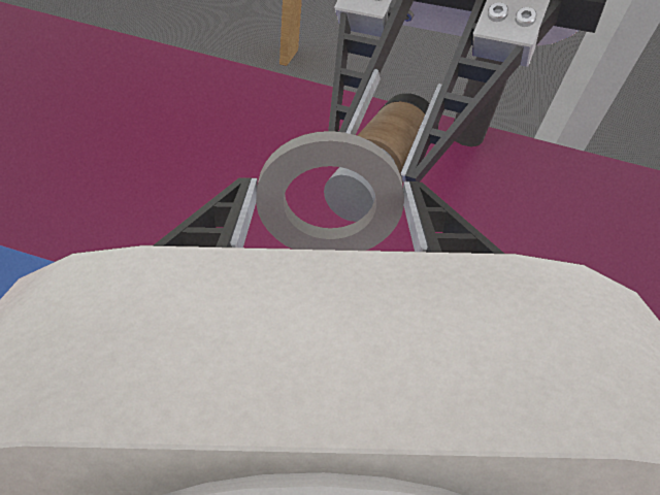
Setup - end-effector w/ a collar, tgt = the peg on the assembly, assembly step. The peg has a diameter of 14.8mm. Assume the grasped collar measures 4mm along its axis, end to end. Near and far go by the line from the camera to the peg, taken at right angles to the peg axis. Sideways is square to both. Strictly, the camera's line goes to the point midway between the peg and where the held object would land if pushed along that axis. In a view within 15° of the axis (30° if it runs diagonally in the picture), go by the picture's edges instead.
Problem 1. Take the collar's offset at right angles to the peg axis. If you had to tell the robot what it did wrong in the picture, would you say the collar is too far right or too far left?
I'd say it's too far left.

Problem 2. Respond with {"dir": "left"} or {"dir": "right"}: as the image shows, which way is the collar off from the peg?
{"dir": "left"}

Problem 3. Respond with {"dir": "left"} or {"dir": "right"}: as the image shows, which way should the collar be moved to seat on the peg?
{"dir": "right"}

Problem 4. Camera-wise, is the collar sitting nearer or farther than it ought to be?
nearer

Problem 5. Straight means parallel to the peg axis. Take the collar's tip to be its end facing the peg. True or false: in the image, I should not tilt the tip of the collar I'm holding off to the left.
True

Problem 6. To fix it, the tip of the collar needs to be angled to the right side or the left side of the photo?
It needs to be angled to the right side.

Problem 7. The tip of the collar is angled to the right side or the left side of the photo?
It is angled to the left side.
